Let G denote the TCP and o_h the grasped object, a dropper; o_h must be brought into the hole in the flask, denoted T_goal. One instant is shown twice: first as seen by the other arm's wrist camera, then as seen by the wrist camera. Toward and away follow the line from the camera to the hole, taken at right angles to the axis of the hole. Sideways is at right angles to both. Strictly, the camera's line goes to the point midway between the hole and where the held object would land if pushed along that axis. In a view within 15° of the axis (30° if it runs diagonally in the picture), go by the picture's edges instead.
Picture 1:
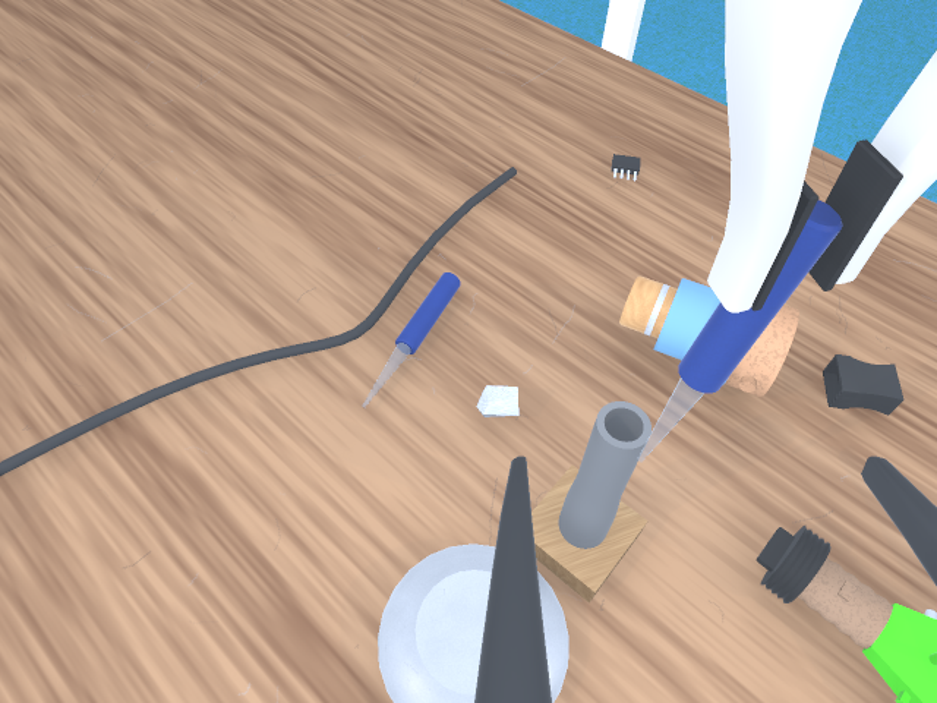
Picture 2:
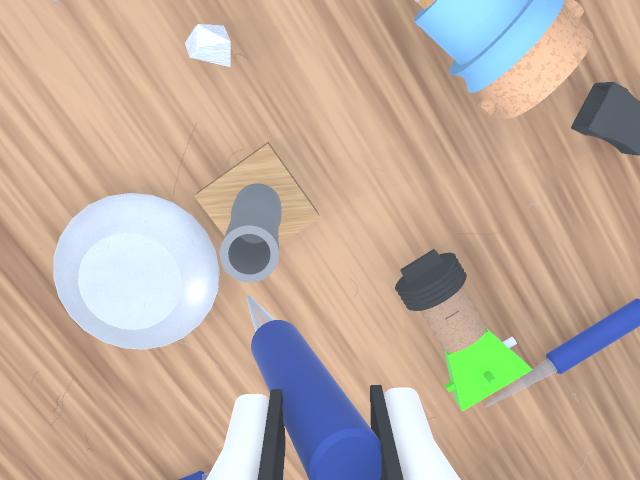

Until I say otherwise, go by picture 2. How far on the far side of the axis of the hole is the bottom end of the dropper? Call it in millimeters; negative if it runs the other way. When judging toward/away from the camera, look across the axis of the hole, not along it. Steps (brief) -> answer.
Picture 2: tip at (249, 298), hole at (249, 254)
Picture 1: tip at (639, 460), hole at (623, 424)
Let g be the gap along the axis, d the offset away from picture 2's camera, and s the offset to the right in picture 2
s ≈ 2.2 mm
In picture 2 it looks 15.2 mm out along the axis: 0.26 g + 0.97 d - 0.02 s = 15.2
In picture 1 it looks -9.6 mm out along the axis: 0.55 g - 0.72 d + 0.43 s = -9.6
Solving: g = 1.0 mm, d = 15.4 mm
Answer: 15.4
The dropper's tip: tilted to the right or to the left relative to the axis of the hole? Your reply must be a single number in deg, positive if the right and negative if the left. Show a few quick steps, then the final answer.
Tip at (249, 298)
50 mm back along its center line: (277, 347)
If it were straight, that would be at (240, 359)
The difference has a component of 35.0 px to the right
At about 3.72 px/mm, that's 35.0 / 3.72 = 9.4 mm
Its rear end leans asin(9.4 / 50) = 11° that way, so its tip points to the left
Answer: -11
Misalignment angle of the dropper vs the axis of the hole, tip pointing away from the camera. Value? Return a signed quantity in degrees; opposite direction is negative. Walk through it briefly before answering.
Tip at (249, 298)
50 mm back along its center line: (277, 347)
If it were straight, that would be at (240, 359)
The difference has a component of 14.9 px nearer to the camera
At about 3.46 px/mm, that's 14.9 / 3.46 = 4.3 mm
Its rear end leans asin(4.3 / 50) = 5° that way, so its tip points further from the camera
Answer: 5
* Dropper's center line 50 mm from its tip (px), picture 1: (703, 371)
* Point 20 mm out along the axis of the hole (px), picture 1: (635, 395)
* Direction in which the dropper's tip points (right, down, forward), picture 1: [-0.21, 0.67, 0.71]
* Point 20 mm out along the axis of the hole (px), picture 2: (246, 270)
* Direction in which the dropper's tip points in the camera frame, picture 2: [-0.27, -0.17, 0.95]
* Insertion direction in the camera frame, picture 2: [-0.08, -0.23, 0.97]
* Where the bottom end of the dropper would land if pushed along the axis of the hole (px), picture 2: (249, 297)
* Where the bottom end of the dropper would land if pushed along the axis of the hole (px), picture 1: (639, 461)
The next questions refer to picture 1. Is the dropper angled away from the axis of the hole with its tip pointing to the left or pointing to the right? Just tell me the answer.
Left
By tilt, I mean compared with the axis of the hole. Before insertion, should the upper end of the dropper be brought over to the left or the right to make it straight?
left
